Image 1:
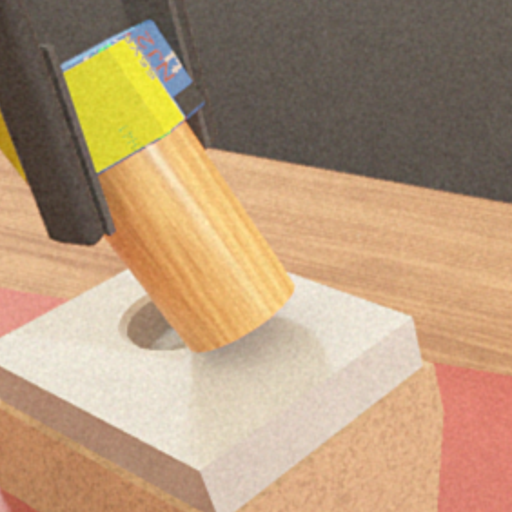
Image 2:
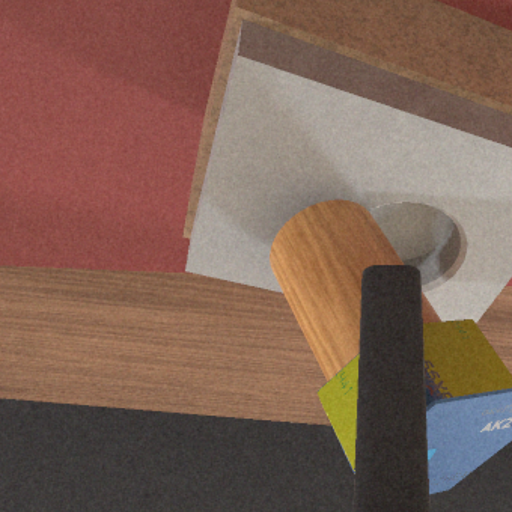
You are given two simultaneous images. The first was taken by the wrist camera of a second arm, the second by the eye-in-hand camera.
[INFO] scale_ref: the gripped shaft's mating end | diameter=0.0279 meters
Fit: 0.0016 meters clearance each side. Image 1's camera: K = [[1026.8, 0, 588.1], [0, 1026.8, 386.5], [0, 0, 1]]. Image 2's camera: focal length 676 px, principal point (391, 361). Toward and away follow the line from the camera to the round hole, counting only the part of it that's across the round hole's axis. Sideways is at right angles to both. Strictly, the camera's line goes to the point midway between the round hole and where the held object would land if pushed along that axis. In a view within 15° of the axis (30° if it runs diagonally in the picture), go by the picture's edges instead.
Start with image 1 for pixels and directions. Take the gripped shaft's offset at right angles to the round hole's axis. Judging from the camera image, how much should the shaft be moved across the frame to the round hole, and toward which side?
10.7 mm toward the left
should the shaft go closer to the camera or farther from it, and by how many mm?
farther from the camera, 18.5 mm
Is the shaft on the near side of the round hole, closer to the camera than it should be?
Yes
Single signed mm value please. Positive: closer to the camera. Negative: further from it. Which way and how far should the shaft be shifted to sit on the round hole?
-18.5
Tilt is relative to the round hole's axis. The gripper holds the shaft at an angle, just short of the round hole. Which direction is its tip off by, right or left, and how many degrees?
Right, 16 degrees
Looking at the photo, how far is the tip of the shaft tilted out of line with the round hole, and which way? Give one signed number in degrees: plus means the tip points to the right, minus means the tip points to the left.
16°
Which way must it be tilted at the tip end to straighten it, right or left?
left
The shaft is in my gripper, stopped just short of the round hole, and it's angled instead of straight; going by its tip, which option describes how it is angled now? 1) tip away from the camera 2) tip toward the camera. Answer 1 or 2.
2
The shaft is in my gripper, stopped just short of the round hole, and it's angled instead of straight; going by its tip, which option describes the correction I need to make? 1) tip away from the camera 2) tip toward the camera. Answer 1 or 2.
1
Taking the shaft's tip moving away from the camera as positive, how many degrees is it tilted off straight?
-14°
